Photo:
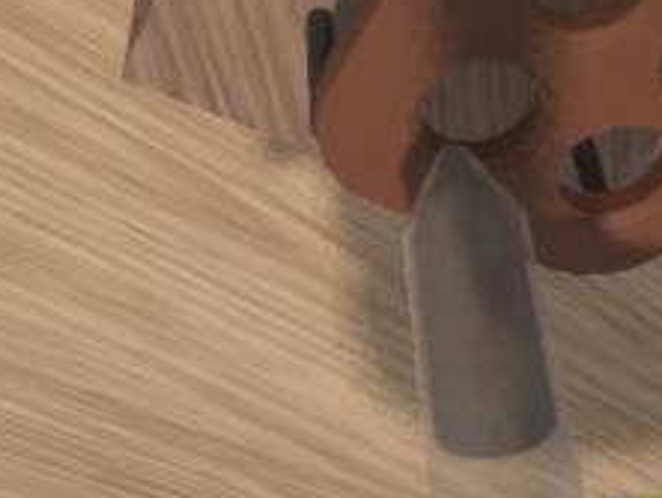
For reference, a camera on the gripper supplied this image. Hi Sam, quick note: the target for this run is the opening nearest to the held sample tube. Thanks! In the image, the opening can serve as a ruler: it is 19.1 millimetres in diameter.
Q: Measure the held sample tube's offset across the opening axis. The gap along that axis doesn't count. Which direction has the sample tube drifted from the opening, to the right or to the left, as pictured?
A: It has drifted to the left.
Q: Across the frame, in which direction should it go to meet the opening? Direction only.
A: right
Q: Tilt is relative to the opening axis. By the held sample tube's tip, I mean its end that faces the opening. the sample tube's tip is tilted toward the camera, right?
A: yes
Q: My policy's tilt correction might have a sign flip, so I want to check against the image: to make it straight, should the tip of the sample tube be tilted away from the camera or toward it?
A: The tip should be tilted away from the camera.
